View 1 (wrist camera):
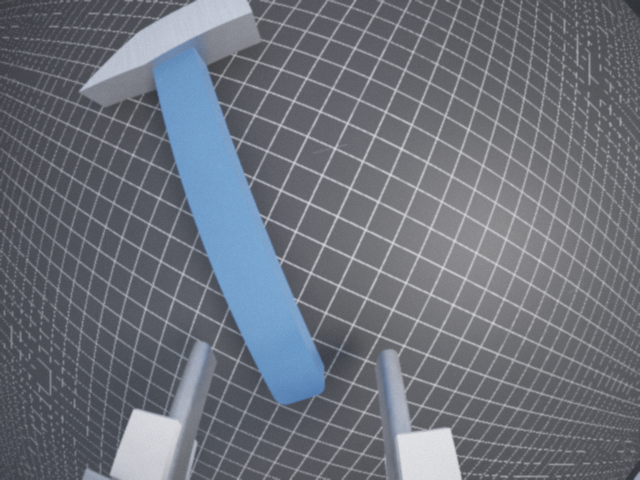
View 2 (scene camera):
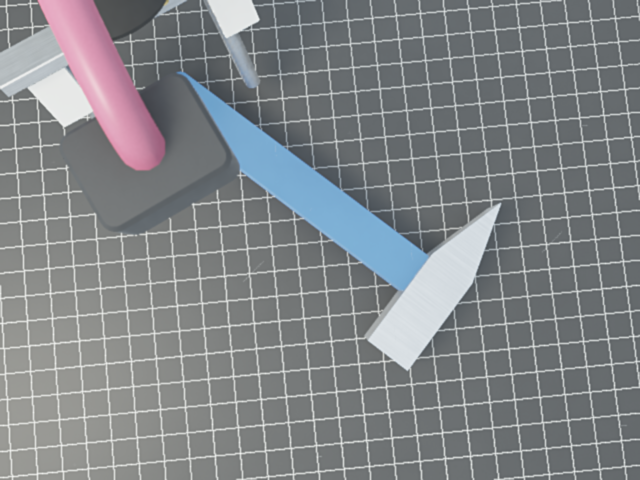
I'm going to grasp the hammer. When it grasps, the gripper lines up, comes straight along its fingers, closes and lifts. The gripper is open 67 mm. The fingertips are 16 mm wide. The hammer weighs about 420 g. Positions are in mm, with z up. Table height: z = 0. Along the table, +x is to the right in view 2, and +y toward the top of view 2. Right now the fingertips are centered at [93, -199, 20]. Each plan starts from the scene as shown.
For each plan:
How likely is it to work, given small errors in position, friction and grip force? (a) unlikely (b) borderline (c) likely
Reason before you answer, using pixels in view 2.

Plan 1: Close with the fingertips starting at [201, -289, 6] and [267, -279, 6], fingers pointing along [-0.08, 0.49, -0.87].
Open fingertips: [389, 283] and [510, 264]
Their height above the table: 6 mm
Way in: a finger hits the hammer at [392, 323].
Answer: a

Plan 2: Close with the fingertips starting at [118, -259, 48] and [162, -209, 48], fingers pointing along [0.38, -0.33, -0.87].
Open fingertips: [225, 220] and [317, 116]
Their height above the table: 48 mm
Way in: clear.
Between the pads: nothing. They close 29 mm short of it.
Answer: a
